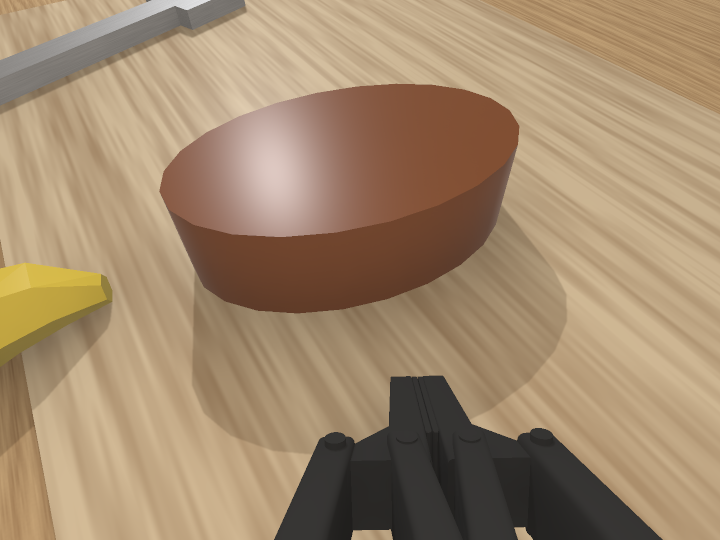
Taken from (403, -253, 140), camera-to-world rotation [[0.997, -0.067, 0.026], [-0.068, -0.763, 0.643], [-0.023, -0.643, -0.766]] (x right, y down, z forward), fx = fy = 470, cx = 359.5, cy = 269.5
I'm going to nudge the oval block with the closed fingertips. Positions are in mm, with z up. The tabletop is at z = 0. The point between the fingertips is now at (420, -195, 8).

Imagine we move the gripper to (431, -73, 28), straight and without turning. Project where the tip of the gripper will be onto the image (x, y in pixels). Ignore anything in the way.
(403, 112)

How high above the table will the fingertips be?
28 mm

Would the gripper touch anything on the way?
Yes.

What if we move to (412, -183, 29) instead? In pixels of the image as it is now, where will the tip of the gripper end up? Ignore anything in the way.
(385, 331)

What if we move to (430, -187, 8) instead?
(444, 375)

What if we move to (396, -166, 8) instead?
(333, 325)

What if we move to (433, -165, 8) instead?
(442, 315)
